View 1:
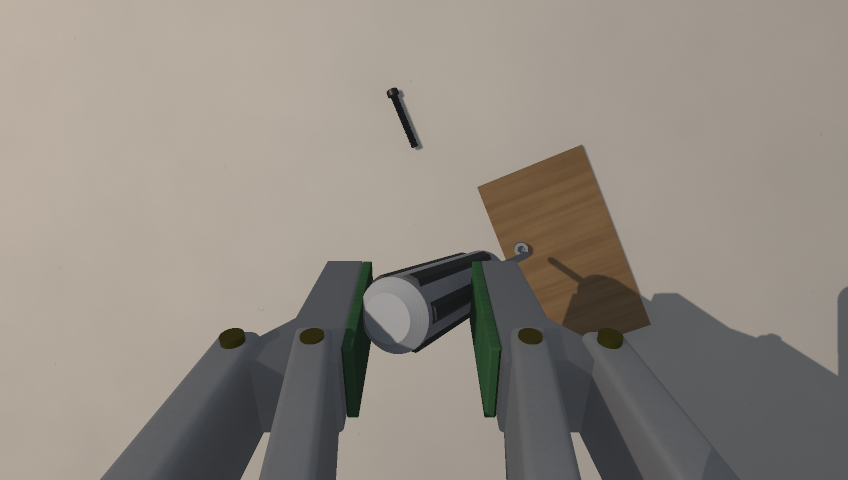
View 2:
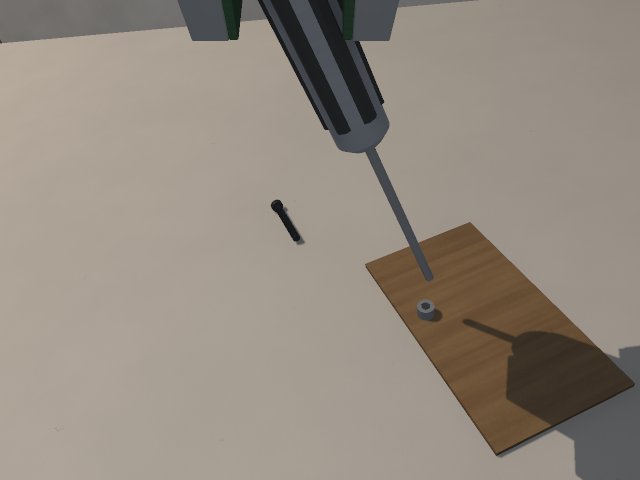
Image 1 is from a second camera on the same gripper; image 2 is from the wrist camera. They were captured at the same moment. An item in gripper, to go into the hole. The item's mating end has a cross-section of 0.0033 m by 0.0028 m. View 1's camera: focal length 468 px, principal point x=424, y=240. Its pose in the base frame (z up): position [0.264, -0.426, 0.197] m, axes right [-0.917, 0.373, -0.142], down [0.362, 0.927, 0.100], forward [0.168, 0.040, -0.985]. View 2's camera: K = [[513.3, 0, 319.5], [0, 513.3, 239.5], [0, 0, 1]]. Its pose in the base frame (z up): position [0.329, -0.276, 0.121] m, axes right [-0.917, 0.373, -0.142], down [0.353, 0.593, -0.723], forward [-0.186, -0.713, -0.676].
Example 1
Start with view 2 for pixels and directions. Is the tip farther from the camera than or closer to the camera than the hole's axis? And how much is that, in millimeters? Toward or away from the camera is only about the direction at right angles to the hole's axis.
0 mm
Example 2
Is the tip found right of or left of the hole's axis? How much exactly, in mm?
2 mm right
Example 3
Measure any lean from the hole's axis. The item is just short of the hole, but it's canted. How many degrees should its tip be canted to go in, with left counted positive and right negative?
+16.8°
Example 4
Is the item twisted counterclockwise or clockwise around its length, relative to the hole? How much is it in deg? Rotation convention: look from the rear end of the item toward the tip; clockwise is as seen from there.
Unclear from this view: somewhere between 32.0° clockwise and 5.0° counterclockwise. A closer look or another angle would help.
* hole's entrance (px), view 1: x=521, y=249
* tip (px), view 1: x=526, y=254
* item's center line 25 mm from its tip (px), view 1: x=513, y=260
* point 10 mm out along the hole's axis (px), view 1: x=522, y=251
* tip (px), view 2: x=429, y=278
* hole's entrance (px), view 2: x=425, y=306
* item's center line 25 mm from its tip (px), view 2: x=409, y=234
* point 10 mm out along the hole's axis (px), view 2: x=425, y=289
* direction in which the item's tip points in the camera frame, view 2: [0.42, 0.67, 0.61]
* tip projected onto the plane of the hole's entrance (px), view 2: x=429, y=306
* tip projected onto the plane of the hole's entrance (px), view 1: x=524, y=250
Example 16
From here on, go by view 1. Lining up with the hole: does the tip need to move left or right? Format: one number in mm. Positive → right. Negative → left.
-2
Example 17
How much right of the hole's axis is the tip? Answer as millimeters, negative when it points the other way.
2
